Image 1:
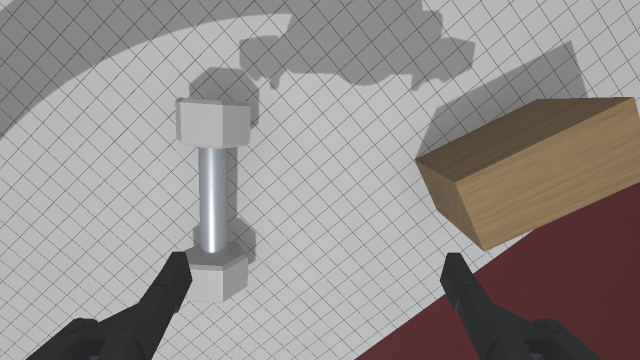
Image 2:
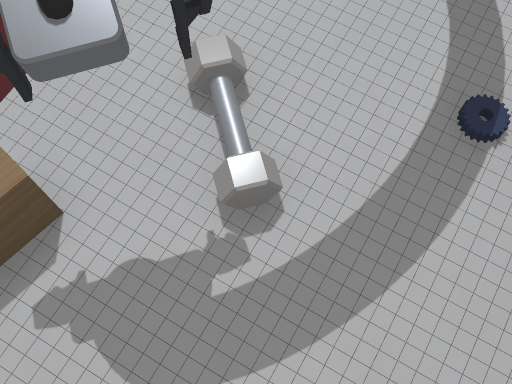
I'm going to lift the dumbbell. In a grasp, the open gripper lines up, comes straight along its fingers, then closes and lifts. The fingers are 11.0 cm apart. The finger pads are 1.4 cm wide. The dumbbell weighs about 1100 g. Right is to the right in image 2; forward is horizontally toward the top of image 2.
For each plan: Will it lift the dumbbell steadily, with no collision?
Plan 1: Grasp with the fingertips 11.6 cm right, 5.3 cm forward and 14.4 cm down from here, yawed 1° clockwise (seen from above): Yes.
